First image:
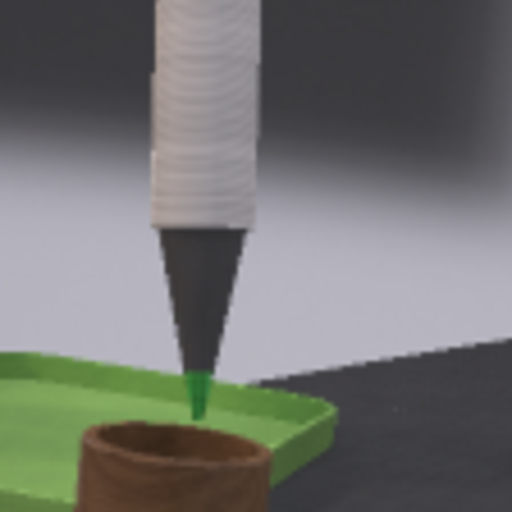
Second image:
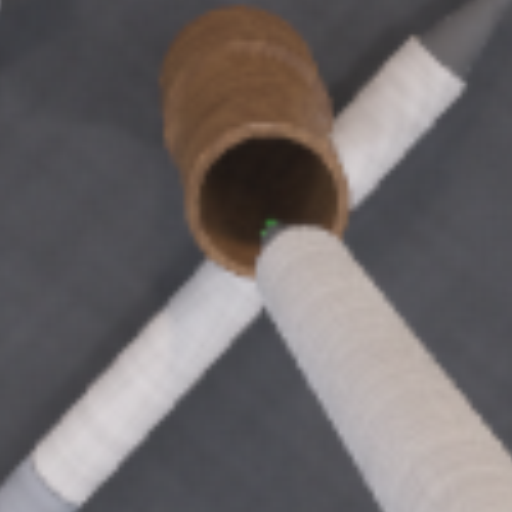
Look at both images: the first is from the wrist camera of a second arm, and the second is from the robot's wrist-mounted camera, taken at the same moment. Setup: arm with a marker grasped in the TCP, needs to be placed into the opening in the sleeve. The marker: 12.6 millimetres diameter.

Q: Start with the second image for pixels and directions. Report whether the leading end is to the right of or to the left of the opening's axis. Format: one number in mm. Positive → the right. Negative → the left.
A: -0.6

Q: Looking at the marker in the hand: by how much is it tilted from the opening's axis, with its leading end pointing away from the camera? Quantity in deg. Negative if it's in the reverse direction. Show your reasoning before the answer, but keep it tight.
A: If it were straight, the marker would be seen about 21° from end-on
It's seen about 19° from end-on
Its tail end leans 21 - 19 = 2° nearer to the camera, so its leading end points further from the camera
Answer: 2

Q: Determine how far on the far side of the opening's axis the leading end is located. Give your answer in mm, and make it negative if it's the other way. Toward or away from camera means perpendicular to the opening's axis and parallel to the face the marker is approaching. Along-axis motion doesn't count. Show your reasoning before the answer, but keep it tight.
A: The second image: leading end at (269, 224), opening at (268, 202)
The first image: leading end at (198, 419), opening at (177, 441)
Let g be the gap along the axis, d the offset away from the second image's camera, and s the offset to the right in the second image
s ≈ -0.6 mm
In the second image it looks 3.0 mm out along the axis: 0.34 g + 0.94 d = 3.0
In the first image it looks 2.9 mm out along the axis: 0.98 g + 0.09 d + 0.18 s = 2.9
Solving: g = 2.9 mm, d = 2.2 mm
Answer: 2.2

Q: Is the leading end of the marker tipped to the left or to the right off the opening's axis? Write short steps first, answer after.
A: Leading end at (269, 224)
50 mm back along its center line: (352, 346)
If it were straight, that would be at (308, 379)
The difference has a component of 51.0 px to the right
At about 8.8 px/mm, that's 51.0 / 8.8 = 5.8 mm
Its tail end leans asin(5.8 / 50) = 7° that way, so its leading end points to the left
Answer: Left

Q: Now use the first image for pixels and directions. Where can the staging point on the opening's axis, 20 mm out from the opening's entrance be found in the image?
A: (196, 278)

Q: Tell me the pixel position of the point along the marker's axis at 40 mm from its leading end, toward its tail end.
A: (206, 91)

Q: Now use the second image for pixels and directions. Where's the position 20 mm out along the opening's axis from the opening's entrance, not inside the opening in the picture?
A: (281, 254)

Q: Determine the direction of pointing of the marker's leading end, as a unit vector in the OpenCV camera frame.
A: [-0.12, -0.04, 0.99]

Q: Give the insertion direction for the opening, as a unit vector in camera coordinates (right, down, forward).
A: [-0.02, -0.12, 0.99]

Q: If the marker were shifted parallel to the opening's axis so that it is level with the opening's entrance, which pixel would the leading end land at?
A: (268, 217)

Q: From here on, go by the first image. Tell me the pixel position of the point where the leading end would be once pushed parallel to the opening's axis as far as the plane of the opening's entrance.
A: (195, 442)
